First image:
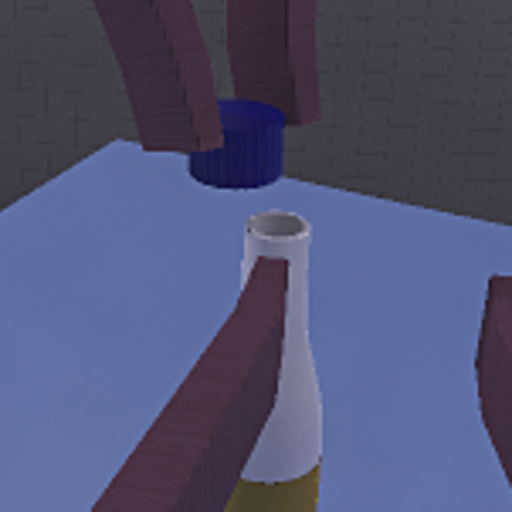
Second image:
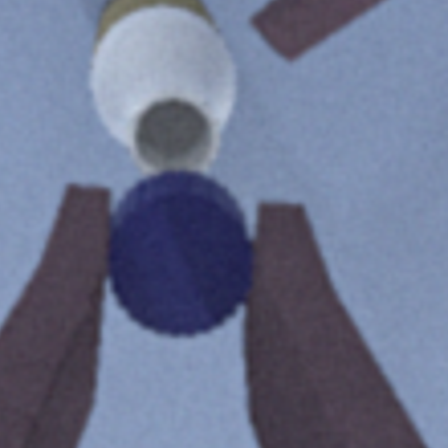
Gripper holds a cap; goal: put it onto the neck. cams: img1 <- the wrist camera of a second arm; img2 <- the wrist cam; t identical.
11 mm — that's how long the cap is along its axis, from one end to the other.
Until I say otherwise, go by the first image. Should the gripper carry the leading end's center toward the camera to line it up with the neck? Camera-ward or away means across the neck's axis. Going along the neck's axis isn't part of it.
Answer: Yes
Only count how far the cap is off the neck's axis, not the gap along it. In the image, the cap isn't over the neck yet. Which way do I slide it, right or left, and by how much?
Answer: Right, 8.2 mm
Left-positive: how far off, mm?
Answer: 8.2 mm
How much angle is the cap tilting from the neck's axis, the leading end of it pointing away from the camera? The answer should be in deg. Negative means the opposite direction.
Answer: -2
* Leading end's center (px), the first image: (235, 171)
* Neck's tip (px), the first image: (277, 224)
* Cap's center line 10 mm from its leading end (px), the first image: (236, 121)
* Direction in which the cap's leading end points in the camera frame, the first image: [-0.05, 0.96, 0.28]
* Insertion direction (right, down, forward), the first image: [-0.06, 0.95, 0.32]
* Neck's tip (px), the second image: (173, 136)
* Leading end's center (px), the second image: (178, 237)
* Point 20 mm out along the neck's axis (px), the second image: (179, 168)
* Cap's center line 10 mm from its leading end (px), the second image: (179, 262)
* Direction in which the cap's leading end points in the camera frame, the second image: [0.03, -0.07, 1.00]
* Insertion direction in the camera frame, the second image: [0.02, -0.04, 1.00]
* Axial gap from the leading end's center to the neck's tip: 6.8 mm
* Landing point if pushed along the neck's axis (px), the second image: (176, 224)
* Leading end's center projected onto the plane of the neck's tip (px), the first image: (234, 204)
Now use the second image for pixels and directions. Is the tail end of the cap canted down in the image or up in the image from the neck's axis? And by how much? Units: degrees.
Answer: Down, 2°
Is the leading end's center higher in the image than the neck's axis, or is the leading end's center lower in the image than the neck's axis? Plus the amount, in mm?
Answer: Lower, 11.2 mm
